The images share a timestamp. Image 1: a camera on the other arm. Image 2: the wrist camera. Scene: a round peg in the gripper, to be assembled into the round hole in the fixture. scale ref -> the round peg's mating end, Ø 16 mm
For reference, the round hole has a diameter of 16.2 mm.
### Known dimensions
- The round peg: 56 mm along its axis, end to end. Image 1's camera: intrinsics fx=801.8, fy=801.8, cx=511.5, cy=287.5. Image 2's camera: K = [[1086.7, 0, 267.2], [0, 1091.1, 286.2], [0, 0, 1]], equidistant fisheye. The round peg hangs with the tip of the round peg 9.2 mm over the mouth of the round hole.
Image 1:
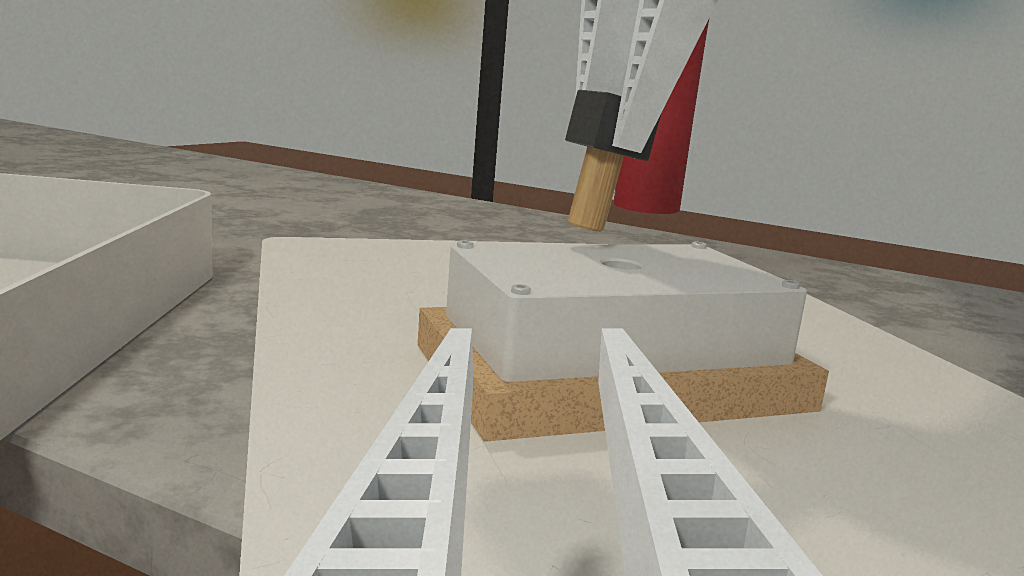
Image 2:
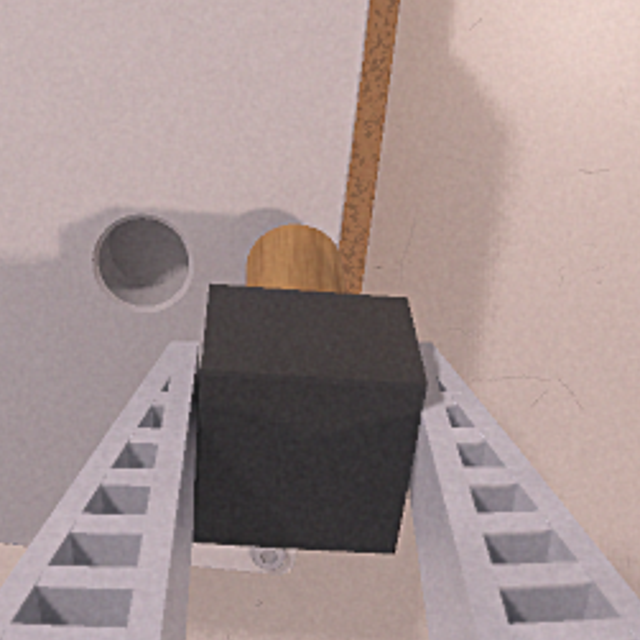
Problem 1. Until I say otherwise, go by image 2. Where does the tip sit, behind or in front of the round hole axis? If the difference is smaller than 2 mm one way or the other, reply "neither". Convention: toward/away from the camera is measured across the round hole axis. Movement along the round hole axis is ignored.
in front
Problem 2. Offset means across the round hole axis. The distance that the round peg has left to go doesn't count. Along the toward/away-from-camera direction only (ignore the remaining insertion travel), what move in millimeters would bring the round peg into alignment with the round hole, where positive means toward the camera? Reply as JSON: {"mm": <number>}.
{"mm": -7.4}
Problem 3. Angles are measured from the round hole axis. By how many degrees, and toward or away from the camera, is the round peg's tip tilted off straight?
10 degrees, toward the camera.
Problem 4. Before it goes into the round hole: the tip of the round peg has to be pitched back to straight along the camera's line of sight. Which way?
Away from the lens
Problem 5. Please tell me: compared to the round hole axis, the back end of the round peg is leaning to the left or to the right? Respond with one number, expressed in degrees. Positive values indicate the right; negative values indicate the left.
+2
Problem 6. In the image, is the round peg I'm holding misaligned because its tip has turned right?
No
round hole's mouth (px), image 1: x=621, y=263
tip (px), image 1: x=585, y=227
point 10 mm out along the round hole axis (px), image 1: x=624, y=239
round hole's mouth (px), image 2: x=142, y=264
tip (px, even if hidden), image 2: x=294, y=265
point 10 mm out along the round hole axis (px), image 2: x=136, y=281
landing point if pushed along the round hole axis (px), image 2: x=293, y=250
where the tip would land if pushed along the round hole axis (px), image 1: x=582, y=248
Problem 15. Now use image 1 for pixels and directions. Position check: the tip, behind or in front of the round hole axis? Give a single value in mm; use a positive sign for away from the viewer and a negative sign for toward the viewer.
+20.5
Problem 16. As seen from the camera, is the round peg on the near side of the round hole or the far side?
far
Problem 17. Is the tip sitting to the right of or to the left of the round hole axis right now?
left
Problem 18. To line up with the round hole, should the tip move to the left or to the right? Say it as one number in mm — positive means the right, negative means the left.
+17.0
